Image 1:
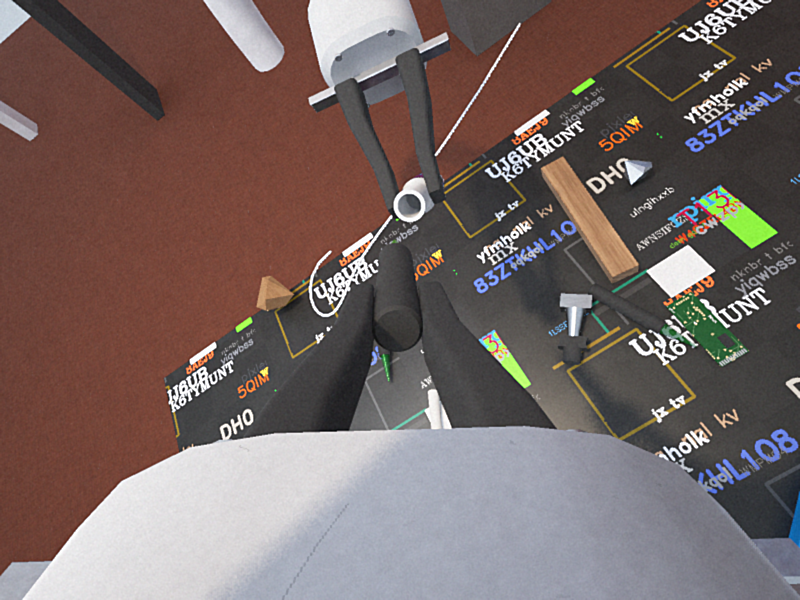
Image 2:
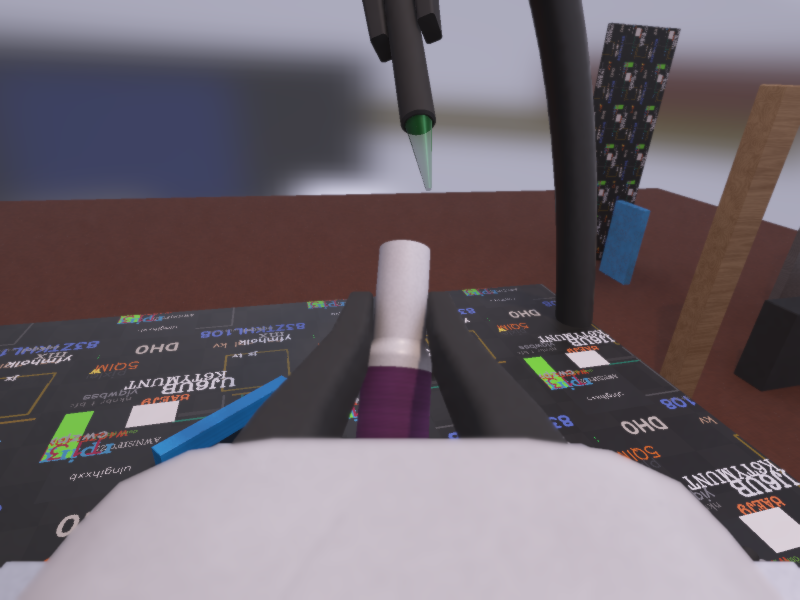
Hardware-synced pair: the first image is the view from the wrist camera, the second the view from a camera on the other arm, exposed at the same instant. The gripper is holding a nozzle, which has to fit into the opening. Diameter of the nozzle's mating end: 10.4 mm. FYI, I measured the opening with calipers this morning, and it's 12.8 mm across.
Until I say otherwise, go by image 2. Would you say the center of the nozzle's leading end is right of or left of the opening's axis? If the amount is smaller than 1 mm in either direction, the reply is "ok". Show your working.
Leading end at [428, 189], opening at [404, 250]
Gap along the axis ≈ 28.8 mm
Pushed straight in, it lands at [424, 263]
Its miss has a component of 20.3 px right
Scale that way ≈ 2.98 px/mm
Offset = 20.3 / 2.98 = 6.8 mm
Final answer: Right

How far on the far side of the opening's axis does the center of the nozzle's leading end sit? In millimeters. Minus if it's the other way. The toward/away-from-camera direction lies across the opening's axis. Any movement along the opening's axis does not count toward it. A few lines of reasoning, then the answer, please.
Image 2: leading end at [428, 189], opening at [404, 250]
Image 1: leading end at [395, 241], opening at [409, 205]
Let g be the gap along the axis, d the offset away from image 2's camera, and s the offset to the right in image 2
s ≈ 6.8 mm
In image 2 it looks 22.6 mm out along the axis: 0.92 g - 0.38 d + 0.01 s = 22.6
In image 1 it looks 7.0 mm across the axis (right is positive): 0.91 d - 0.41 s = 7.0
Solving: g = 28.9 mm, d = 10.8 mm
Final answer: 10.8

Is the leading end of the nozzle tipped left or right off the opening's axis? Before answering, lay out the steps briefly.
Leading end at [428, 189]
50 mm back along its center line: [412, 84]
If it were straight, that would be at [434, 76]
The difference has a component of 21.7 px left
At about 2.51 px/mm, that's 21.7 / 2.51 = 8.6 mm
Its back end leans asin(8.6 / 50) = 10° that way, so its leading end points right
Final answer: Right

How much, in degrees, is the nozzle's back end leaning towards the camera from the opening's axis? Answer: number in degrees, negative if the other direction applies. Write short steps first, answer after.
Leading end at [428, 189]
50 mm back along its center line: [412, 84]
If it were straight, that would be at [434, 76]
The difference has a component of 6.8 px away from the camera
At about 1.85 px/mm, that's 6.8 / 1.85 = 3.7 mm
Its back end leans asin(3.7 / 50) = 4° that way, so its leading end points towards the camera
Final answer: -4
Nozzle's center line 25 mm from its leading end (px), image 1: [395, 255]
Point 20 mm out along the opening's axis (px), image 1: [403, 212]
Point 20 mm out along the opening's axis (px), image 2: [408, 195]
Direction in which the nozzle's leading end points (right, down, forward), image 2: [0.11, 0.93, -0.35]
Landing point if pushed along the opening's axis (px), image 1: [404, 229]
